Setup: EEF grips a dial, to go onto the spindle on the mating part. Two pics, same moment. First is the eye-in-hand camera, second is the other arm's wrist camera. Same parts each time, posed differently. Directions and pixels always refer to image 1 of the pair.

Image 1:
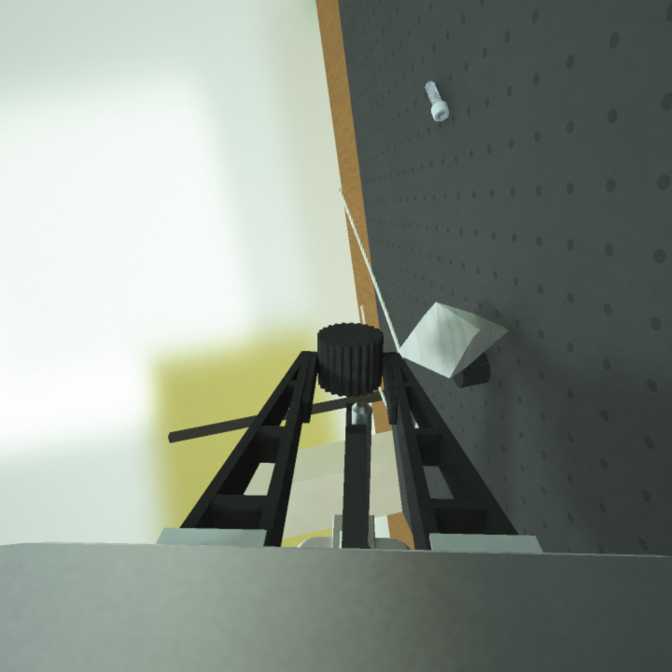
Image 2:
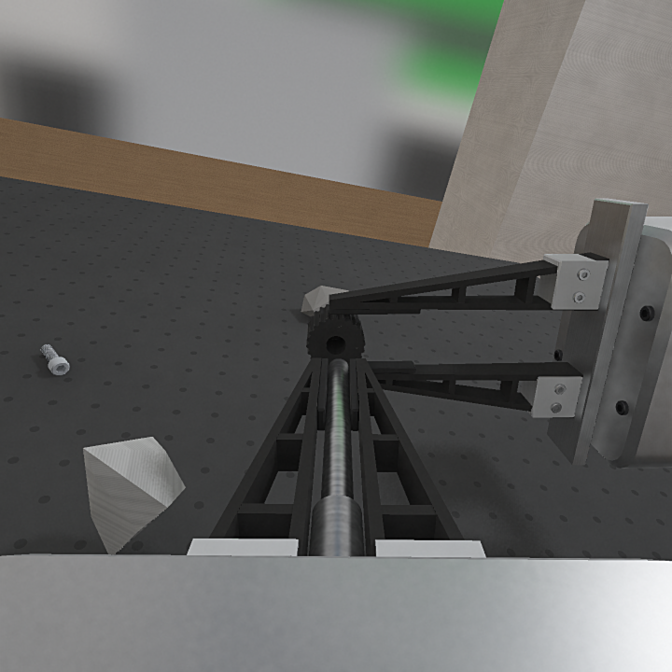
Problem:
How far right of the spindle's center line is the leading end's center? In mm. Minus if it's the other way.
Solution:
-4.2
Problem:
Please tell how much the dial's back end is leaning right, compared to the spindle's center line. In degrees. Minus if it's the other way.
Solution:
0
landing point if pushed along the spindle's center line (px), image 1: (349, 402)

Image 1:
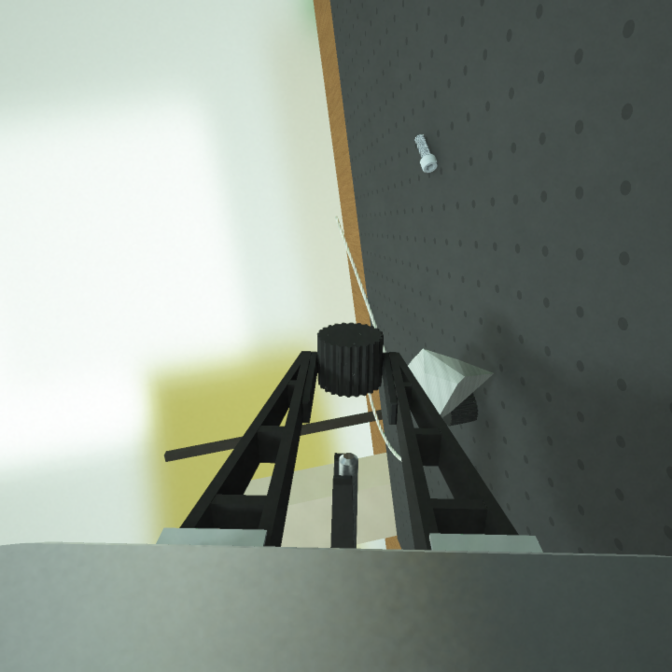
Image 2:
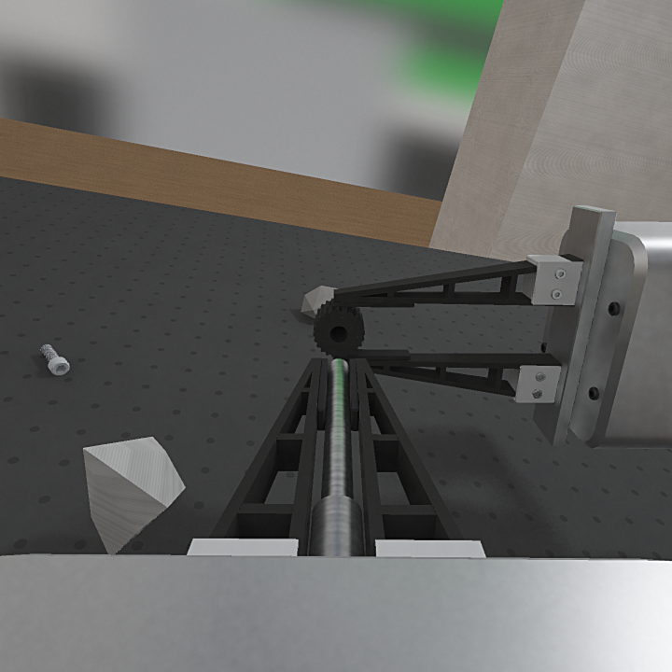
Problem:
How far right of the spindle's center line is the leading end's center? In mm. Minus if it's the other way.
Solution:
0.0
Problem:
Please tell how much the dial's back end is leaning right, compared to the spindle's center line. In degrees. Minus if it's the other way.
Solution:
0
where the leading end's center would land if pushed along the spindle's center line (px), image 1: (348, 455)

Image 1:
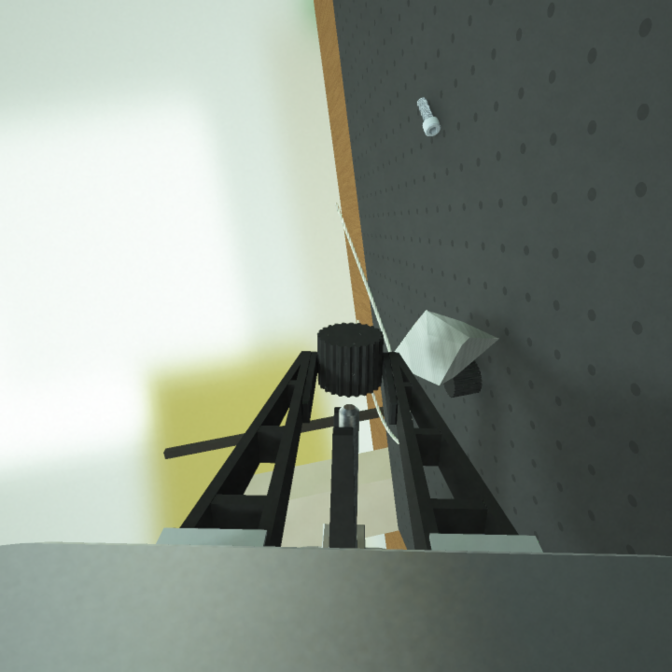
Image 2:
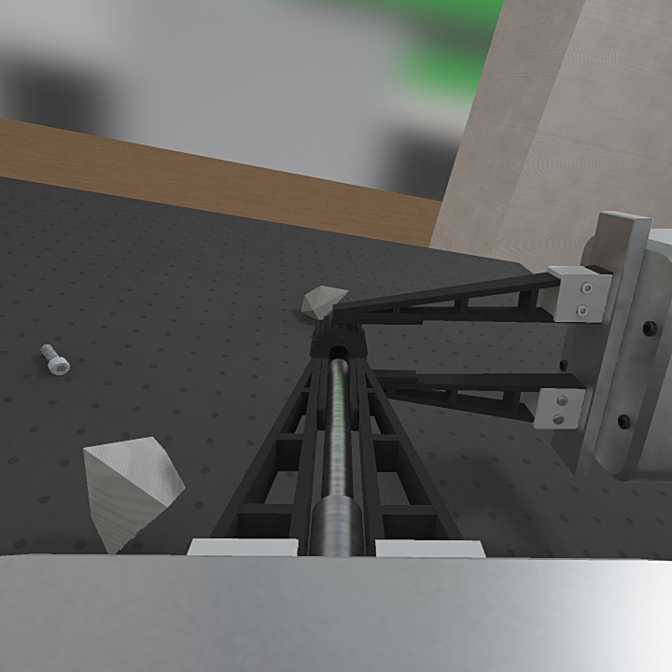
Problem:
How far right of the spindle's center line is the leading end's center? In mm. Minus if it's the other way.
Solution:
0.0
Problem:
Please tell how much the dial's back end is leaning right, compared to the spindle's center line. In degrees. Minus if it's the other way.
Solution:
0
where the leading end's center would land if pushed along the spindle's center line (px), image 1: (349, 406)

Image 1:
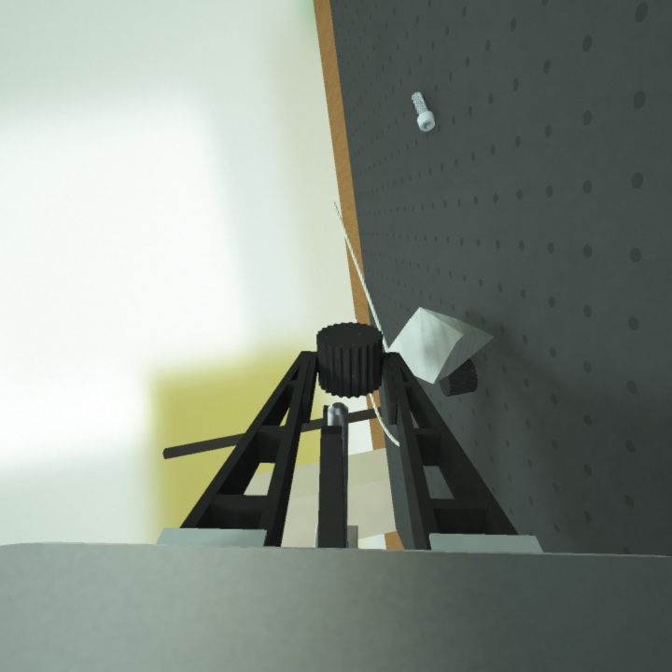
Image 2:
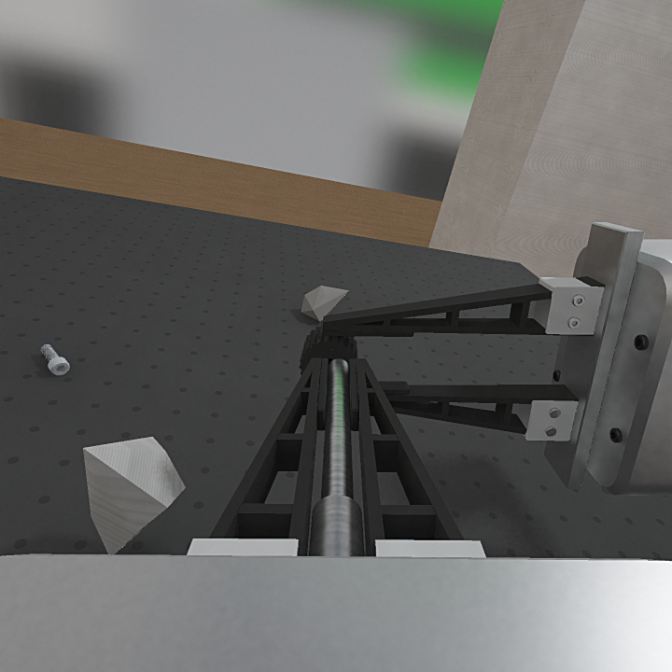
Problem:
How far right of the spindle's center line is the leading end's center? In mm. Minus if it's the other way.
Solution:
3.8
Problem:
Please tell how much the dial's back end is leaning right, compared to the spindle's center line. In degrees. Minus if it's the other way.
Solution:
-2
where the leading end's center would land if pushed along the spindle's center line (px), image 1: (350, 399)

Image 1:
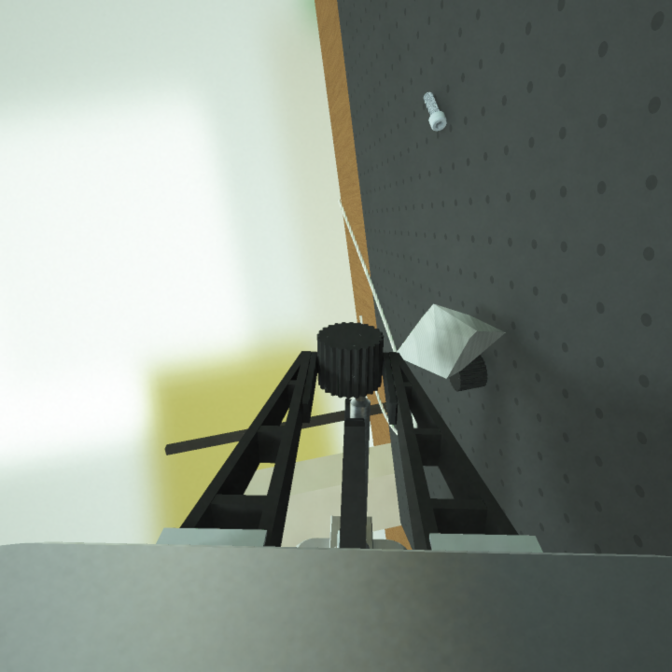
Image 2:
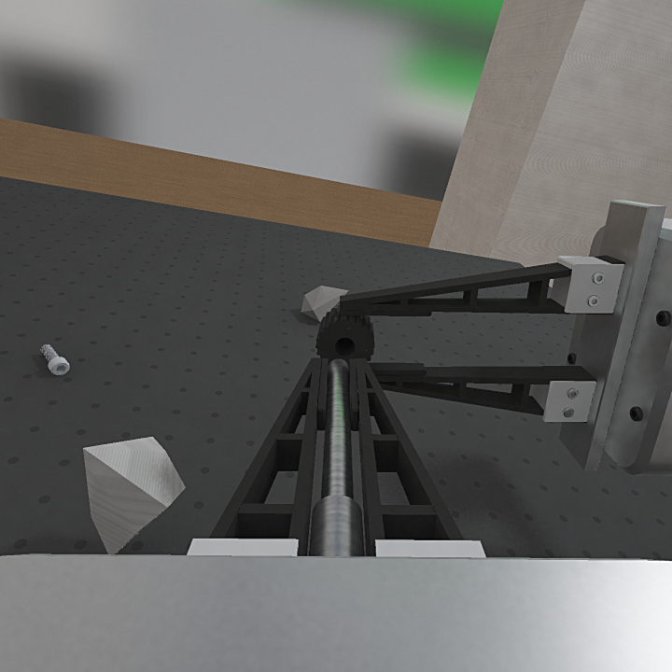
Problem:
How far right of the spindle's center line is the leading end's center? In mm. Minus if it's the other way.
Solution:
-3.8
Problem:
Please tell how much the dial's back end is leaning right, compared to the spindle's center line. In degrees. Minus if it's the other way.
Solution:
0
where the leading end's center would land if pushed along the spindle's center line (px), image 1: (349, 401)
